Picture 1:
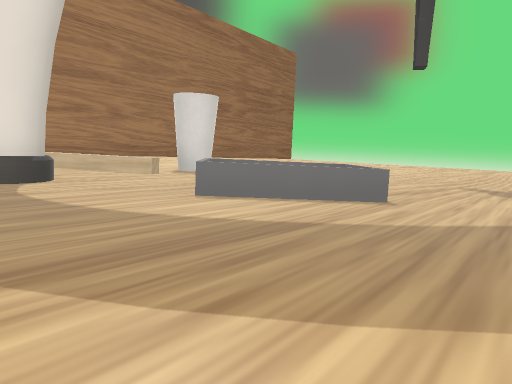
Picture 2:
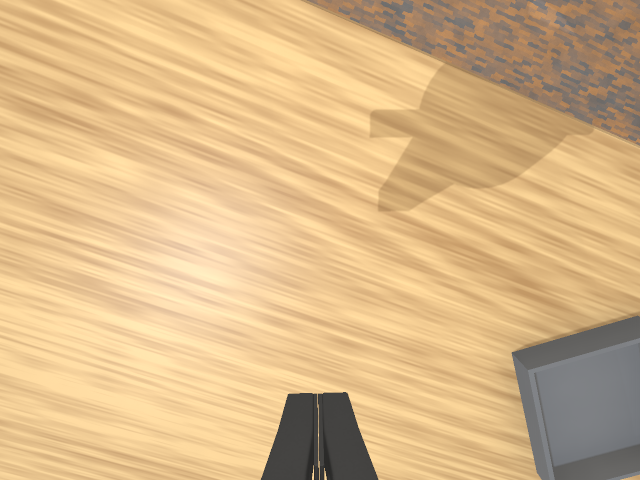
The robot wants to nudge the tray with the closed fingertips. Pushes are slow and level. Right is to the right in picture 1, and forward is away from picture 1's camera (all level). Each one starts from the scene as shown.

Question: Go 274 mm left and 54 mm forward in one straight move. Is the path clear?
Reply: Yes

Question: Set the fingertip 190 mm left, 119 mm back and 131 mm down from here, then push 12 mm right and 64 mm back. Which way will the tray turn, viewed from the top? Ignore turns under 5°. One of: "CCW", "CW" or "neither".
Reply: neither

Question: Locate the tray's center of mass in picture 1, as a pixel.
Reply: (283, 182)

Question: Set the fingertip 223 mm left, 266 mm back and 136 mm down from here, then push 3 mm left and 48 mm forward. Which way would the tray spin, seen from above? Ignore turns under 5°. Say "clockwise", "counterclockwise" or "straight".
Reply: clockwise

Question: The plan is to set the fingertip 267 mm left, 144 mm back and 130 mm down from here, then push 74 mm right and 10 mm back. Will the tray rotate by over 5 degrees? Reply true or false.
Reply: true

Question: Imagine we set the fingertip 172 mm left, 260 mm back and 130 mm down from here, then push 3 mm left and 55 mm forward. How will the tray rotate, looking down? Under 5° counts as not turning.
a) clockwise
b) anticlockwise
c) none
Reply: c

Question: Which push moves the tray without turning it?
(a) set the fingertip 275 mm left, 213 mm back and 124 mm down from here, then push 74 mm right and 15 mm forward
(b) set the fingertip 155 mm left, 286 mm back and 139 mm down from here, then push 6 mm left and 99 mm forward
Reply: (a)

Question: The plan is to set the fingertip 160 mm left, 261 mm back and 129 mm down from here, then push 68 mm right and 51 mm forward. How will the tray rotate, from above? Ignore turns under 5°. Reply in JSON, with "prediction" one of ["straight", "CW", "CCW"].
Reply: {"prediction": "CCW"}

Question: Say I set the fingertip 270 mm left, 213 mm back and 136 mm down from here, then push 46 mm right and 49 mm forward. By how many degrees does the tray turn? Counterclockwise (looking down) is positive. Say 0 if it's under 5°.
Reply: -22

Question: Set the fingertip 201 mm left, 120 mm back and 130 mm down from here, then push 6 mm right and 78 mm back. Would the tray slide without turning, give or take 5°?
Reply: No

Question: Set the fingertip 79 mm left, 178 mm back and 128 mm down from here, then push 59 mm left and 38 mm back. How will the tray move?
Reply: It slides, and turns clockwise by about 20° (seen from above).

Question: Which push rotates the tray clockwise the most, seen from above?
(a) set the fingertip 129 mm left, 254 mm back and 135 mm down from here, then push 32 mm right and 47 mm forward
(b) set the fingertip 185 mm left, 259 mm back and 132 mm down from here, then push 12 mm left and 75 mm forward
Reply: (b)
